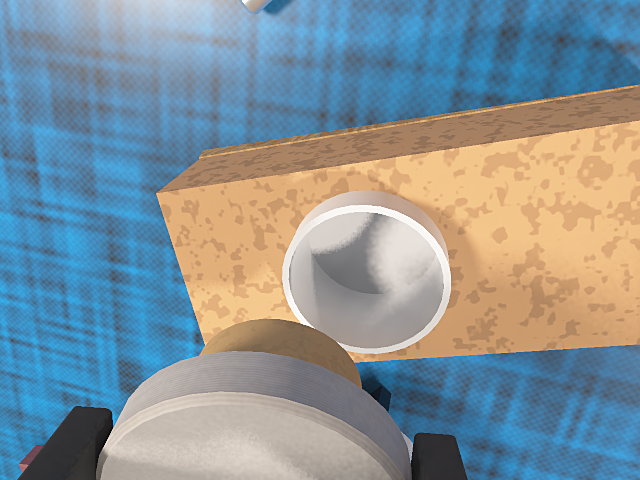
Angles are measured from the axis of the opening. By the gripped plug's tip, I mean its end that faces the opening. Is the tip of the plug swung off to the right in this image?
No.
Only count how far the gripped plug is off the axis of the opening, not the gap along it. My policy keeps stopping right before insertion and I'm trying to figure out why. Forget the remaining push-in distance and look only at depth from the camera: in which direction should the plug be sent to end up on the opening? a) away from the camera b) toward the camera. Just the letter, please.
b
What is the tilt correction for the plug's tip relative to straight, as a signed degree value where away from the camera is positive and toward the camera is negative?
+4°
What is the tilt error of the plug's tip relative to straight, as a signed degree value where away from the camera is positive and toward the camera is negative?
-4°
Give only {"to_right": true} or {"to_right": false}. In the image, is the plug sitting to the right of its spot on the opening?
{"to_right": false}
